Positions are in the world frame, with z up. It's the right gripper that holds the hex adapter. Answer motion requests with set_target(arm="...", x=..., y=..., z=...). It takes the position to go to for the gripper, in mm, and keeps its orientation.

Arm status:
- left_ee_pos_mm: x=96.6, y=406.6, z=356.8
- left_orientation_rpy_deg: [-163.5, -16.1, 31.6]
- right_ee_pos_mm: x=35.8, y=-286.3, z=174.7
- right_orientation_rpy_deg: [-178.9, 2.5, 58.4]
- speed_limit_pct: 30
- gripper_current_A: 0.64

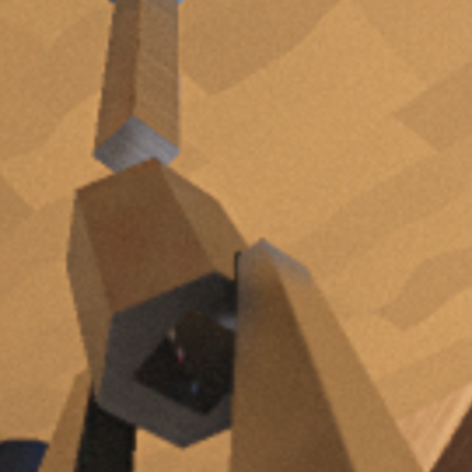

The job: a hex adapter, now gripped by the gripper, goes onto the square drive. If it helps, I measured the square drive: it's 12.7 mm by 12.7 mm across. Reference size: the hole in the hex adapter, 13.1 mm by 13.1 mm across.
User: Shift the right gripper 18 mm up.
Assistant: set_target(arm="right", x=35.8, y=-286.3, z=192.7)
